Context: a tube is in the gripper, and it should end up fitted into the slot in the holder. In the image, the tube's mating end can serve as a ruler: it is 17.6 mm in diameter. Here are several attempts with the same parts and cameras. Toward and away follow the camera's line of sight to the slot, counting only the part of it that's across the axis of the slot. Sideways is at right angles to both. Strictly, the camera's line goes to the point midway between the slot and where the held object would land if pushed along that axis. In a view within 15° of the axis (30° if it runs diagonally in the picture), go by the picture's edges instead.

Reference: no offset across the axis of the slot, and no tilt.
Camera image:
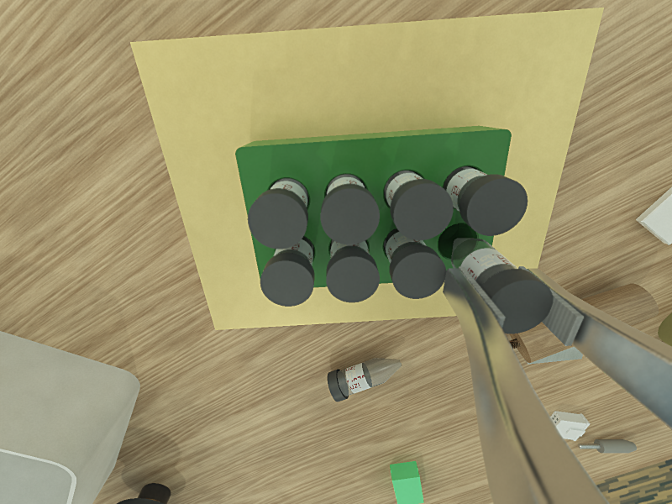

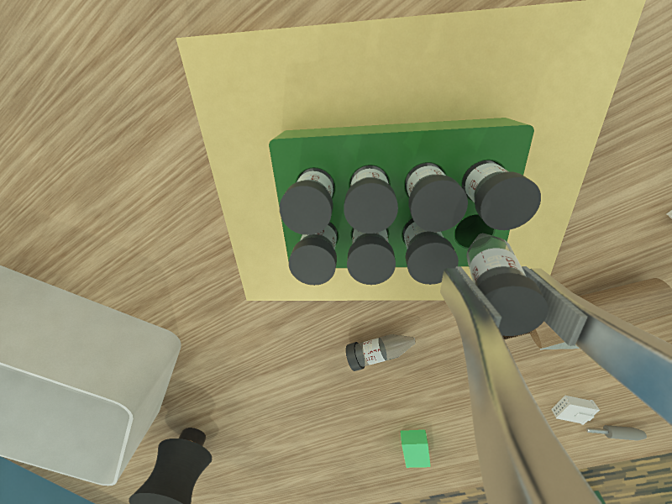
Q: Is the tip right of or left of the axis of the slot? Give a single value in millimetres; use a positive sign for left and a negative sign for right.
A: -1.5

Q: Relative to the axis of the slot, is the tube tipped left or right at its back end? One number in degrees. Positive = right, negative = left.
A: -7
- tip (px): (482,237)

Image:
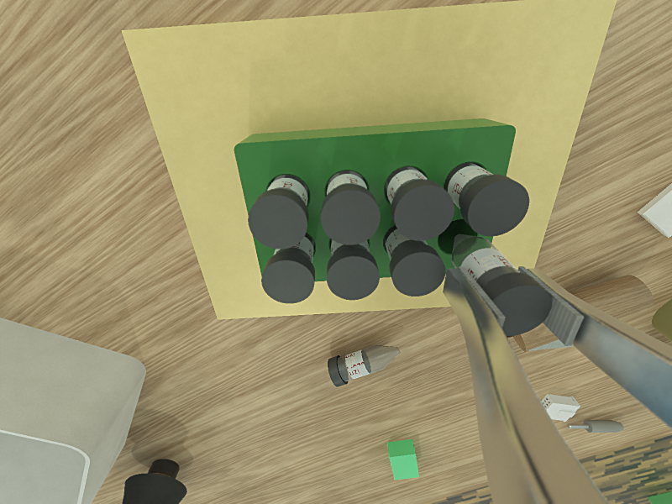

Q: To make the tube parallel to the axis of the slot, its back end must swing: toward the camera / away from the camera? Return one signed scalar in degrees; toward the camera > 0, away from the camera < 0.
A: 0

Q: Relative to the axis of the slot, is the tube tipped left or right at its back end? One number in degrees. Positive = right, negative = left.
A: 0
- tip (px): (459,238)
